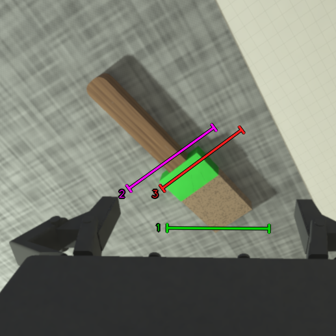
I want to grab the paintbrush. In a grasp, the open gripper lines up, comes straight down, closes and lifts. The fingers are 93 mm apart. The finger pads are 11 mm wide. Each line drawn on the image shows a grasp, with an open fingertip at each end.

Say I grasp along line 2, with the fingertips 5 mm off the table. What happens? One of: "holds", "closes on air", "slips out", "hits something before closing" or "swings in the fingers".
holds
